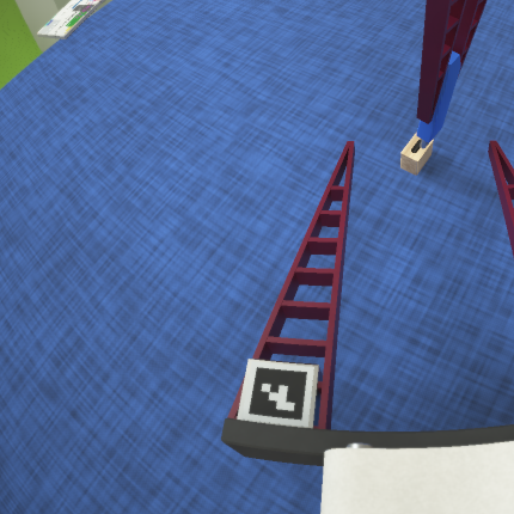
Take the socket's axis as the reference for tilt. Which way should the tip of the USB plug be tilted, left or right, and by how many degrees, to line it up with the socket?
Right, 5.8 degrees

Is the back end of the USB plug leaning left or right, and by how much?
Right, 5.8°

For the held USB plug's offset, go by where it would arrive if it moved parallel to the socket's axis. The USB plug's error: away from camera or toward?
Toward the camera.

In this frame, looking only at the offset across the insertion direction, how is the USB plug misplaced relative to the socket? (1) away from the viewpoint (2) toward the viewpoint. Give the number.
2

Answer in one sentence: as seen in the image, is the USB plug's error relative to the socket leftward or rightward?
Its error is rightward.

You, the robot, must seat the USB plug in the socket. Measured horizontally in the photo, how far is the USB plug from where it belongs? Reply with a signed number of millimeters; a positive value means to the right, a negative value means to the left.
+4 mm
